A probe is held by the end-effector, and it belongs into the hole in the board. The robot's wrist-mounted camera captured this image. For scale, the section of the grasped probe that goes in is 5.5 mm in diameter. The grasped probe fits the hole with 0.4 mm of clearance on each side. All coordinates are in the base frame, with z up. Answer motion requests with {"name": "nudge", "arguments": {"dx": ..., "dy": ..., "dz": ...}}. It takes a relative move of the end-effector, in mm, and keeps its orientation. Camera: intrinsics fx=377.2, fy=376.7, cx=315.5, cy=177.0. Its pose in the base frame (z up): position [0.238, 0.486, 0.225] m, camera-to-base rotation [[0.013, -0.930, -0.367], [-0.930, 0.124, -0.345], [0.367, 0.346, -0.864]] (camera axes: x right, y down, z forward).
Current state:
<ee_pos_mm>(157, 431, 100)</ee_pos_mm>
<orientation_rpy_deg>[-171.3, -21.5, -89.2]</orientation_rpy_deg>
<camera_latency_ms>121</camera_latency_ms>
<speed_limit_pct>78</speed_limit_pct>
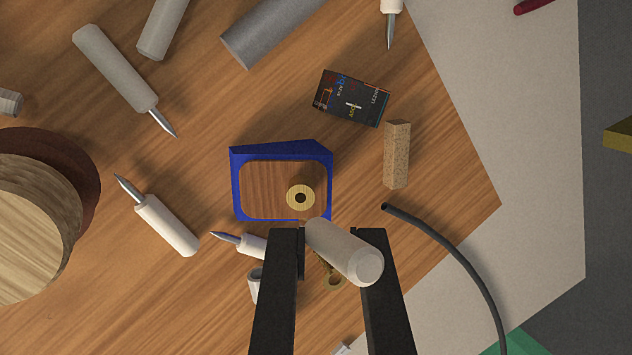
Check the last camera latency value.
121 ms
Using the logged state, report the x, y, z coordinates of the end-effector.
(157, 431, 100)
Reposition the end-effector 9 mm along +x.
{"name": "nudge", "arguments": {"dx": 9, "dy": 0, "dz": 0}}
